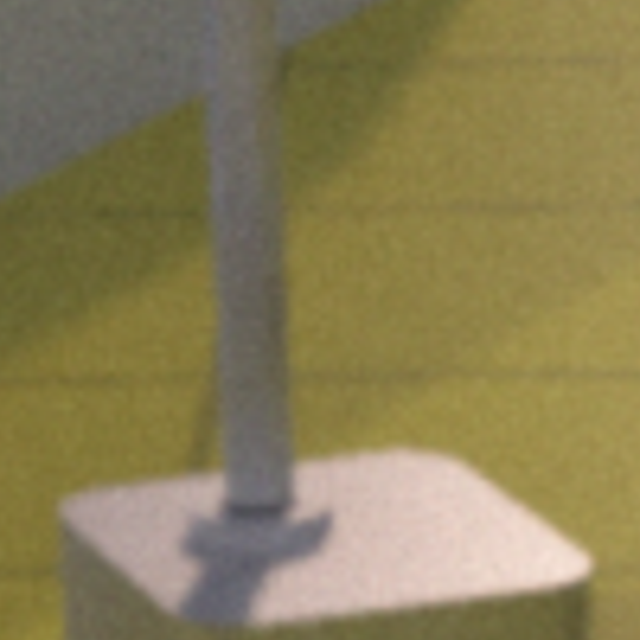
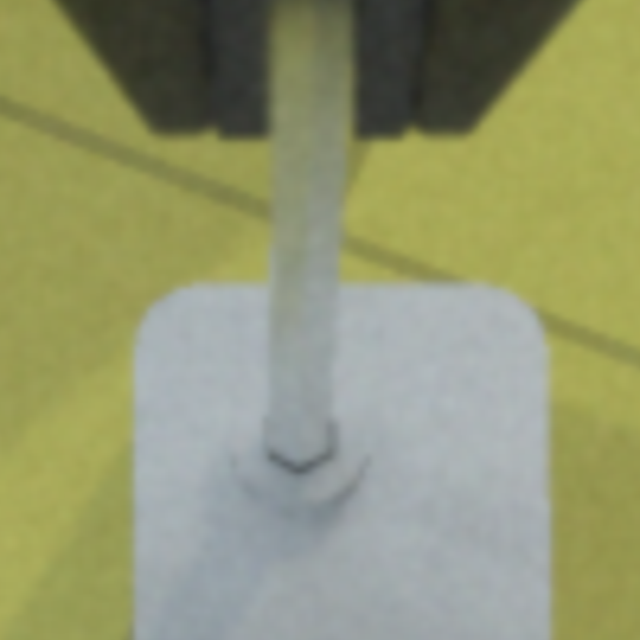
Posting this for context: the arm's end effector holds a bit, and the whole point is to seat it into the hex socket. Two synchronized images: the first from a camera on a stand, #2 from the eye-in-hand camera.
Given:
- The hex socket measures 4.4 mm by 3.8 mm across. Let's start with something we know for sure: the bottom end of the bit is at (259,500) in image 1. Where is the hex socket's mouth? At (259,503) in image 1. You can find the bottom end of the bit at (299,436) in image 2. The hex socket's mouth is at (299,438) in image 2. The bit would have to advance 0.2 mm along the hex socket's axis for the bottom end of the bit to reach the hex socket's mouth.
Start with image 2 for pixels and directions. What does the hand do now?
It's lined up and straight, so push it straight in.

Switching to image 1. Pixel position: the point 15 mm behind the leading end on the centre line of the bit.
(249,259)

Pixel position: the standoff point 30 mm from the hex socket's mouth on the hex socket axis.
(241,17)

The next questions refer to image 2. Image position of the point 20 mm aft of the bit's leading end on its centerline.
(305,227)

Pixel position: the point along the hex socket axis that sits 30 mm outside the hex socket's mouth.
(311,96)

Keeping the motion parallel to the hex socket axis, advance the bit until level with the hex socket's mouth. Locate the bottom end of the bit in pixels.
(299,437)

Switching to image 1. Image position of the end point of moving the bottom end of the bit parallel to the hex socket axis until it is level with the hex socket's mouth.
(259,502)

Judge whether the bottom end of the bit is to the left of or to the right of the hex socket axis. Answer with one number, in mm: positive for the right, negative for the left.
0
